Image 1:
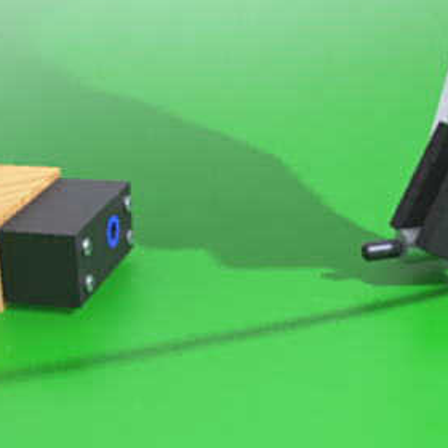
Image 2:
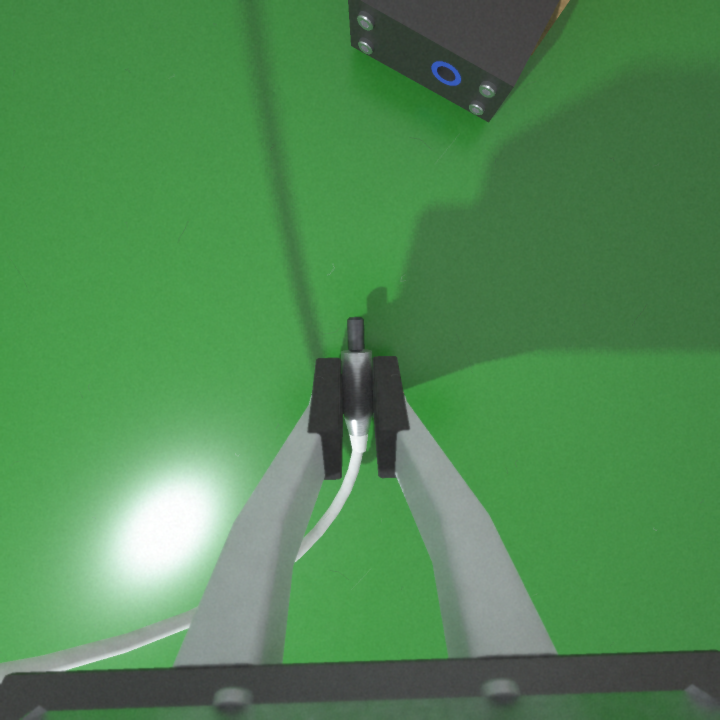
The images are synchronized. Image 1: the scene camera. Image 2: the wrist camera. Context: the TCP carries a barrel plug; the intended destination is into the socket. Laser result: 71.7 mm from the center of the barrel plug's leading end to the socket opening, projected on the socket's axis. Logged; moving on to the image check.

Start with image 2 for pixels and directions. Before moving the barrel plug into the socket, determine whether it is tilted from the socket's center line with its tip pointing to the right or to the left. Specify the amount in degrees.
Left, 29°
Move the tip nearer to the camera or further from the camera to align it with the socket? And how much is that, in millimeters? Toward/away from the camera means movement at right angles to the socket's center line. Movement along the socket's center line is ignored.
Nearer, 4.2 mm
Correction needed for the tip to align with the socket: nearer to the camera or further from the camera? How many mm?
Nearer, 4.2 mm
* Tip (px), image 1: [363, 252]
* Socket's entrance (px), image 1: [113, 231]
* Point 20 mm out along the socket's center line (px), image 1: [179, 235]
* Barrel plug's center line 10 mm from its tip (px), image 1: [397, 247]
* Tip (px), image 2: [355, 316]
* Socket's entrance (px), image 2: [446, 73]
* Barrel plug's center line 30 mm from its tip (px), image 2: [358, 408]
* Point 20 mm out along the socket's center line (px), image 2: [411, 142]
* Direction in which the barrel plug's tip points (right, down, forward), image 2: [-0.03, -0.99, -0.15]
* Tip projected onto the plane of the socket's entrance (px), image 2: [467, 96]
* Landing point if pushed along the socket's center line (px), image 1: [122, 236]
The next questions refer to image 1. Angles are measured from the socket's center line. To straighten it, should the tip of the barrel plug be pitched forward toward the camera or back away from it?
The tip should be pitched back away from the camera.
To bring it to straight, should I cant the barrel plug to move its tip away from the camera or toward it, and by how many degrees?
Tip away from the camera, 27°
